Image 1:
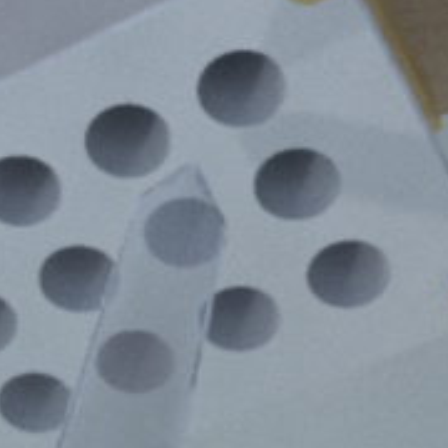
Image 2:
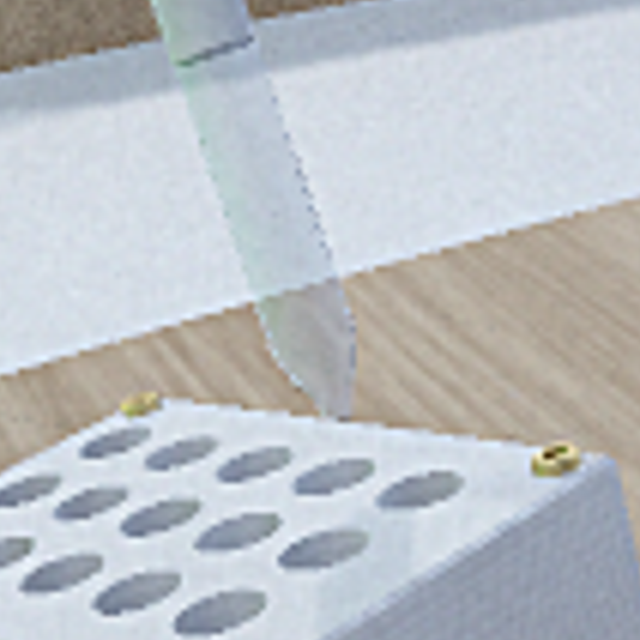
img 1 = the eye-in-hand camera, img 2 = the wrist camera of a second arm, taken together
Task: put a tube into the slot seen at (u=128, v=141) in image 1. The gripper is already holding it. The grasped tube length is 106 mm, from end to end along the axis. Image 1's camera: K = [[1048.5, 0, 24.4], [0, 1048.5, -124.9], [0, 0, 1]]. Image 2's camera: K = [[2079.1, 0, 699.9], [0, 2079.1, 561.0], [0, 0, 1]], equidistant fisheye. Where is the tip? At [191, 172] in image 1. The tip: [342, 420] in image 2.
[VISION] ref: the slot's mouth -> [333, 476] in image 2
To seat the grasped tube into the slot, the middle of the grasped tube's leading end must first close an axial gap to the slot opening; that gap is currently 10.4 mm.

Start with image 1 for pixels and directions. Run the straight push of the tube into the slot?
No. Tilt the tube's rear end 15° right, pivoting on its tip. Move the tube 8 mm left and 1 mm farther from the camera. Then guide it straight in.
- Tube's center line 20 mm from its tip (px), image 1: [164, 276]
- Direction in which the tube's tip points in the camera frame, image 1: [0.30, -0.36, 0.88]
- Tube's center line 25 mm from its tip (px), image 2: [281, 247]
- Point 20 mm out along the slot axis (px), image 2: [297, 345]
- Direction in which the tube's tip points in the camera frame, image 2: [0.31, 0.93, 0.19]
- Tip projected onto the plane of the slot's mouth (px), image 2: [360, 488]
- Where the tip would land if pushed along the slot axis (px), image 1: [184, 129]

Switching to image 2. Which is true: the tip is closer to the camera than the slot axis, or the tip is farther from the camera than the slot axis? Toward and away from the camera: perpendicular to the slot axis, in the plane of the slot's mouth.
Closer

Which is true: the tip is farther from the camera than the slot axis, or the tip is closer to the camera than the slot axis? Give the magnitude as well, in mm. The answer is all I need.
8 mm closer
